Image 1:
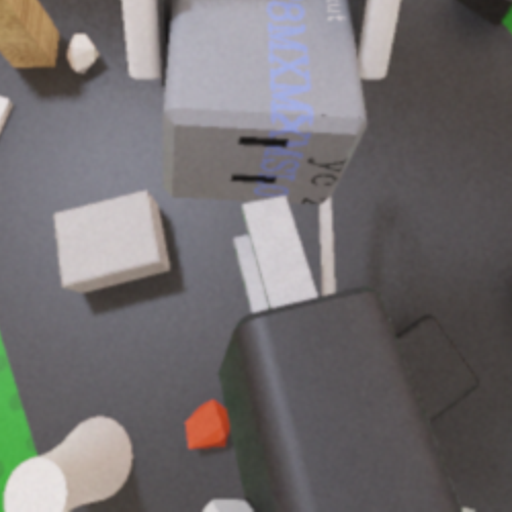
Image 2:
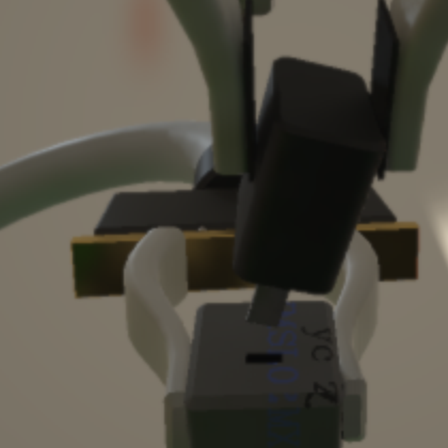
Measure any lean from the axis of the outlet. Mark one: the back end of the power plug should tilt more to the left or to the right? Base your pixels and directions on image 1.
left
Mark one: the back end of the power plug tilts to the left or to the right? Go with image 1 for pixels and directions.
right
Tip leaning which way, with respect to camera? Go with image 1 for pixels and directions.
Toward the camera.
